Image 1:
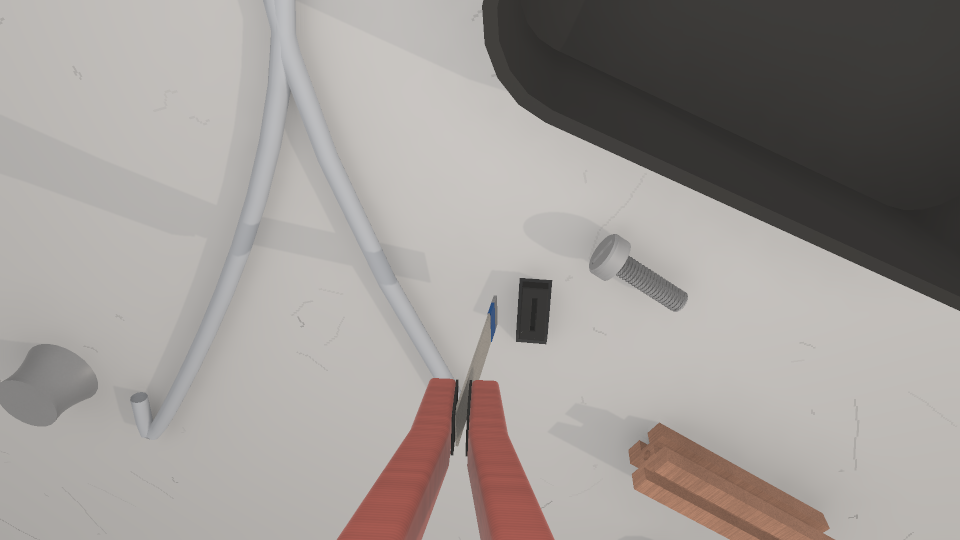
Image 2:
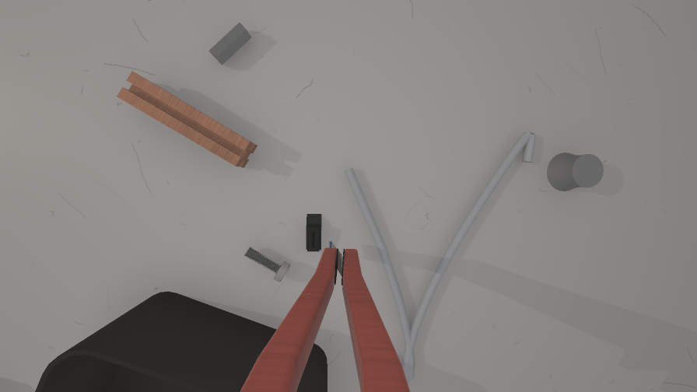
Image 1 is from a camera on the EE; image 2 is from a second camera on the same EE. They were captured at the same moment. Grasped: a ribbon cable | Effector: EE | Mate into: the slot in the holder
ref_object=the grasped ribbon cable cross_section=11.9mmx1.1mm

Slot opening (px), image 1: x=533, y=315
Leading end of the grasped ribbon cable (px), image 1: x=495, y=309
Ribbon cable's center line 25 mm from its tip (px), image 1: x=479, y=358
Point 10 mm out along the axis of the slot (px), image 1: x=532, y=326
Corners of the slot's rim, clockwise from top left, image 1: x=532, y=298, x=536, y=298, x=534, y=331, x=529, y=330
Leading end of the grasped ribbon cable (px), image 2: x=330, y=249
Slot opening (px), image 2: x=313, y=239
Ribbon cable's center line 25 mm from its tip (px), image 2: x=334, y=255
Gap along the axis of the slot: 7 mm
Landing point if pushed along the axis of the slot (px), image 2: x=330, y=244
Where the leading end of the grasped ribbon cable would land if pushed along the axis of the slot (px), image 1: x=497, y=301
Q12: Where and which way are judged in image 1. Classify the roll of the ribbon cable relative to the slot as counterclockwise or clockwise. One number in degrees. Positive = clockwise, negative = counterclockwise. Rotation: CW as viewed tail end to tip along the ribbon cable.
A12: -2
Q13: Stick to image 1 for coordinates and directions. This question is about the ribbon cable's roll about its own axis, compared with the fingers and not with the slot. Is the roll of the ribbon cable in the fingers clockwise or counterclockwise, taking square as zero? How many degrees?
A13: 4 degrees counterclockwise
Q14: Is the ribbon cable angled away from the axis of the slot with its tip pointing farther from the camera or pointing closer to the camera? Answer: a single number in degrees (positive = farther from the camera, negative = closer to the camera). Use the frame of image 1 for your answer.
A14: -15
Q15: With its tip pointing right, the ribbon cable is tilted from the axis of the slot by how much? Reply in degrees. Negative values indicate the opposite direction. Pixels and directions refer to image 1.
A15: +5
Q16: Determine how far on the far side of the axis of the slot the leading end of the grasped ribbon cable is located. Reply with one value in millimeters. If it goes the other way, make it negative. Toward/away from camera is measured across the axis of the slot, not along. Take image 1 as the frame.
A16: -3
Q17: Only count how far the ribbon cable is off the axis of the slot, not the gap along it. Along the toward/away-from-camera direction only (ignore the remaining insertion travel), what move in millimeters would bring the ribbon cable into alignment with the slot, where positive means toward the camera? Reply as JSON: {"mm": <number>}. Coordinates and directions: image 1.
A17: {"mm": -3}
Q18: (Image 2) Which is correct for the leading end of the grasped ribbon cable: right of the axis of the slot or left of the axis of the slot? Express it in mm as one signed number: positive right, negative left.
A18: +13
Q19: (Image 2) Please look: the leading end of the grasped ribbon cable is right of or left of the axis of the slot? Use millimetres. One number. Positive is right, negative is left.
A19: +13
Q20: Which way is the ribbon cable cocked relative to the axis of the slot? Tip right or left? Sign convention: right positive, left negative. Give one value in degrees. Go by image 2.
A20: -6
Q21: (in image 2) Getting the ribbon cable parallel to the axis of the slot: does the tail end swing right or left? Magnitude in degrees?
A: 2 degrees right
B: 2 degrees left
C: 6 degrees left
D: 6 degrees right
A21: C
